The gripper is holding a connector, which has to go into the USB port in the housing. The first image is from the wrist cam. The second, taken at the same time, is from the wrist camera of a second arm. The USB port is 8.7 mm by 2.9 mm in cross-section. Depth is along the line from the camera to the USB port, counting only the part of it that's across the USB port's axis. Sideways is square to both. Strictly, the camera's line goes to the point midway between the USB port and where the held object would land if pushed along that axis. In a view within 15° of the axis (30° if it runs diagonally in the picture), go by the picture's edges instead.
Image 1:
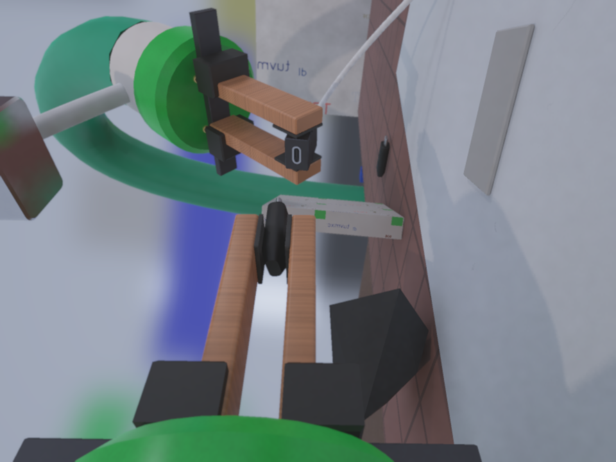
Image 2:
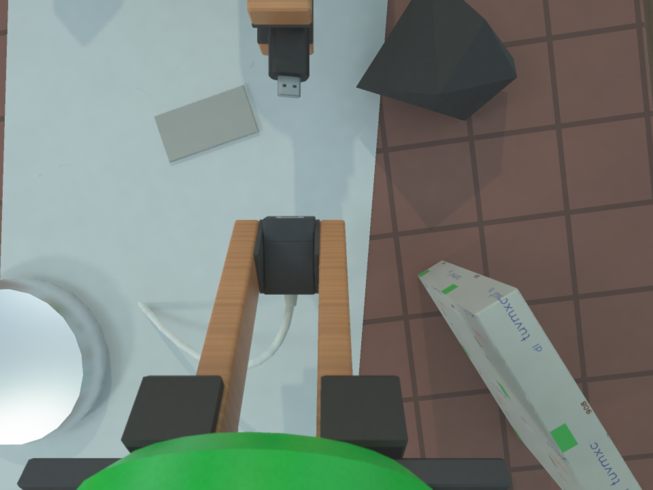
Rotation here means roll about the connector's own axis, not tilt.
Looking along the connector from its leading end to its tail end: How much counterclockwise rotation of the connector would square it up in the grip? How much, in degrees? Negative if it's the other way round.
13
